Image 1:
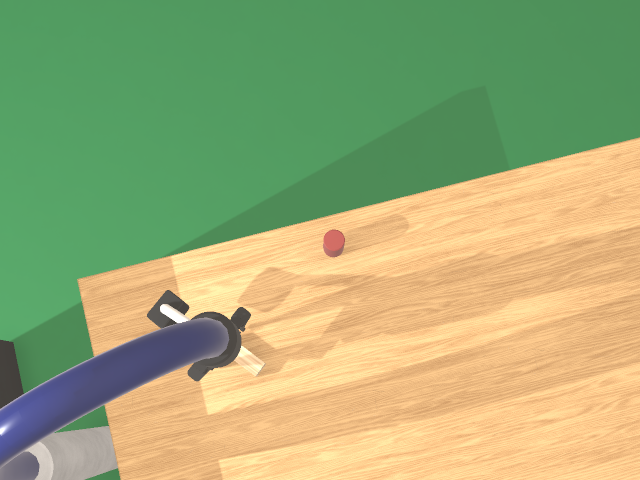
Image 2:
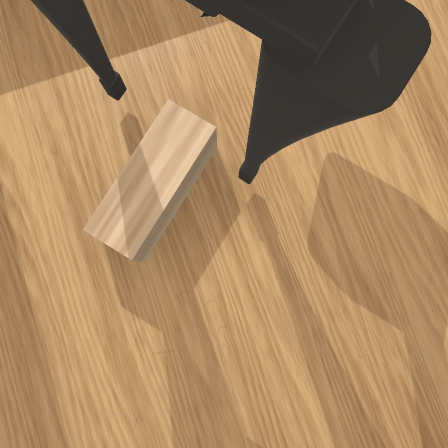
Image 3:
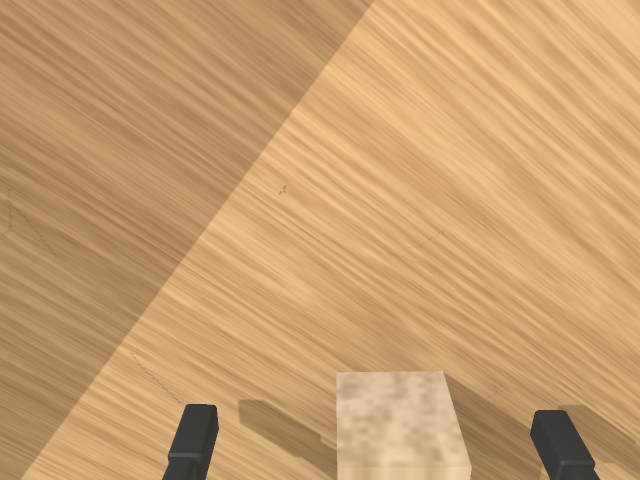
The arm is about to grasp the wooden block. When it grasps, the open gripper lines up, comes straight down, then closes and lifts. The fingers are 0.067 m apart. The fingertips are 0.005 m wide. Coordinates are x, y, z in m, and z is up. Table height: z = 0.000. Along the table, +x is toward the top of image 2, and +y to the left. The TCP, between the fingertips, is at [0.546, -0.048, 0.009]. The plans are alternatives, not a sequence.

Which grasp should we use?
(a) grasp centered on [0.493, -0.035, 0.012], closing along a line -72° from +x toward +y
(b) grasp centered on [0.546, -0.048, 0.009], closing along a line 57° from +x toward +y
(b)

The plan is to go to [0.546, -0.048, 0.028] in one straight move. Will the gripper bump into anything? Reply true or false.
false

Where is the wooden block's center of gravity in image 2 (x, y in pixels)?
[156, 184]
